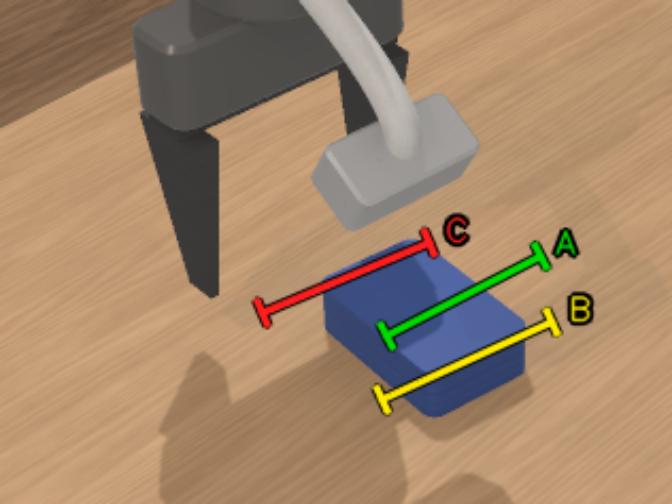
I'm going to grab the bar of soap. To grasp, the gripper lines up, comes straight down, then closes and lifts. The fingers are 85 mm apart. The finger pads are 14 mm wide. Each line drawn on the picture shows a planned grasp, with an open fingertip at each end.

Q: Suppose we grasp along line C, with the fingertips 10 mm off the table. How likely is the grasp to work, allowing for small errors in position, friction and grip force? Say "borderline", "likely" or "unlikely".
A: unlikely
